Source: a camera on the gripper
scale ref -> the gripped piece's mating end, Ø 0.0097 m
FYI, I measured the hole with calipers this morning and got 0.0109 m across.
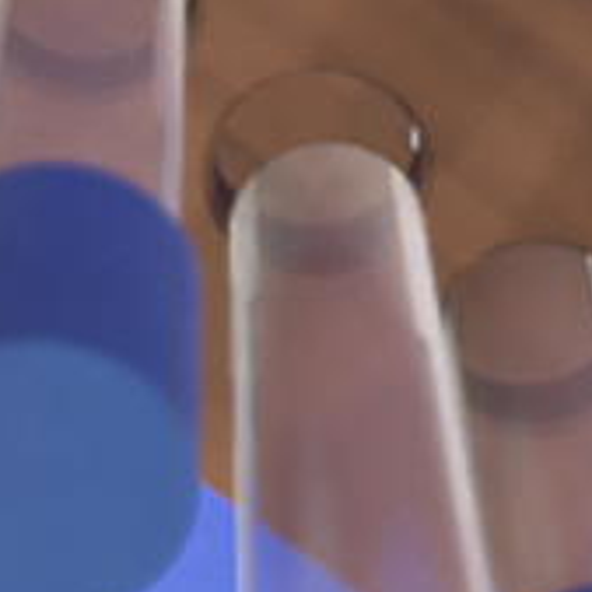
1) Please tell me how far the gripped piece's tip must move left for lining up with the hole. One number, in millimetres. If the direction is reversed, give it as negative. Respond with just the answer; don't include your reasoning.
0
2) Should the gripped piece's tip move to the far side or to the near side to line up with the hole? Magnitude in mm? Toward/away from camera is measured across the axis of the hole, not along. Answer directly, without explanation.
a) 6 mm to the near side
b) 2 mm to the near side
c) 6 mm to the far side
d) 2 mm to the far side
b
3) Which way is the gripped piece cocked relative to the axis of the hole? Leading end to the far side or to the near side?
far side
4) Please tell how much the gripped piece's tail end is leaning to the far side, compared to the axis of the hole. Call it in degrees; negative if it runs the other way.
-3
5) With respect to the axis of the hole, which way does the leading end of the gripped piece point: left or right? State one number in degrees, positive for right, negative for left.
0
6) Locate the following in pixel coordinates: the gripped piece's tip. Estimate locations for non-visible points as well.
(326, 224)
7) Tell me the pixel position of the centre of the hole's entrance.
(317, 172)
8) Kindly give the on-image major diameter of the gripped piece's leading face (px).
171
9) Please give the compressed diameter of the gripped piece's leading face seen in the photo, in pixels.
156
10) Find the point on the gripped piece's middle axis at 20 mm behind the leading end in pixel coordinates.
(343, 401)
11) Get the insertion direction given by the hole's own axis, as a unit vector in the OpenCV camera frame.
[0.00, -0.41, 0.91]
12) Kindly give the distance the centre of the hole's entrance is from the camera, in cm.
14.9 cm
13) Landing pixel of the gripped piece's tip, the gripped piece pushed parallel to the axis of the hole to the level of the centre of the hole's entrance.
(324, 205)
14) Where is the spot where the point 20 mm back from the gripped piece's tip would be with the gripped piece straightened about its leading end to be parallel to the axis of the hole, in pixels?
(342, 423)
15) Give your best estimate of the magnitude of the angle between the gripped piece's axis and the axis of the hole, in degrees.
3
